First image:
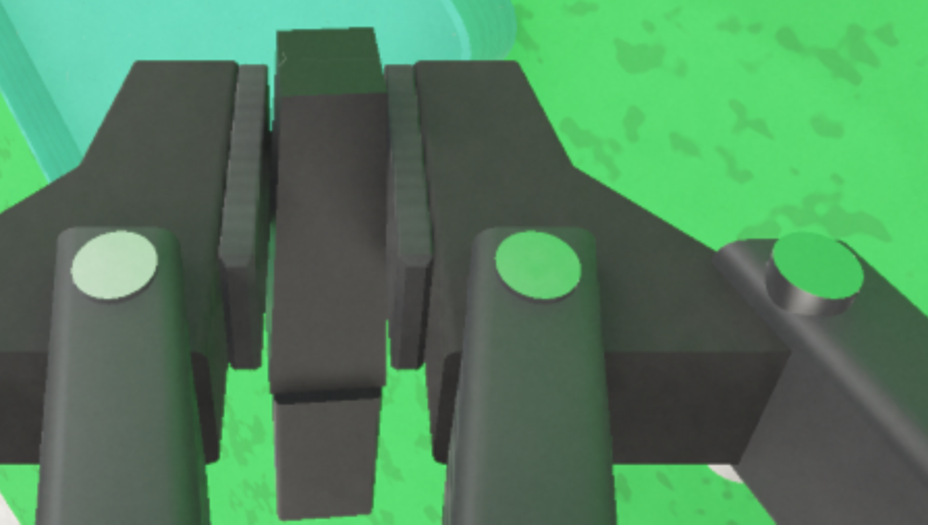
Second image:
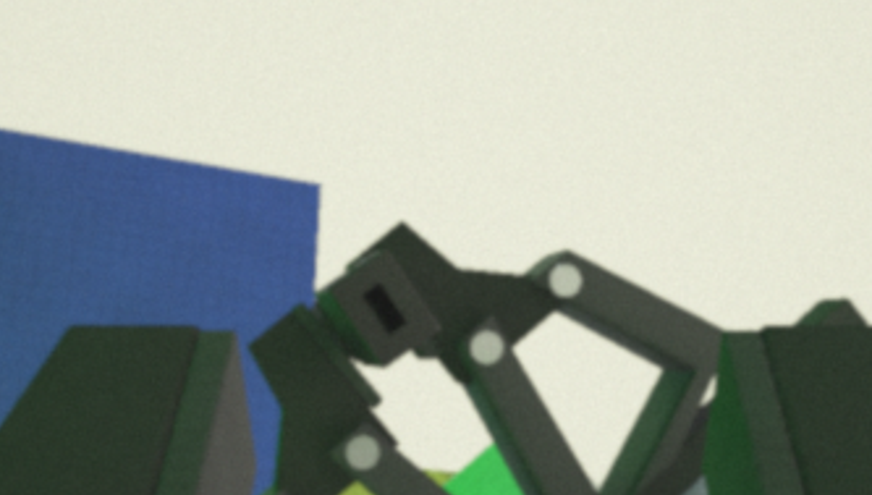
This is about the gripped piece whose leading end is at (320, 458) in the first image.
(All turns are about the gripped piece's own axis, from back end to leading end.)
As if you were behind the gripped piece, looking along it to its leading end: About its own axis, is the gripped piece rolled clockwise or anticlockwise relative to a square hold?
Anticlockwise
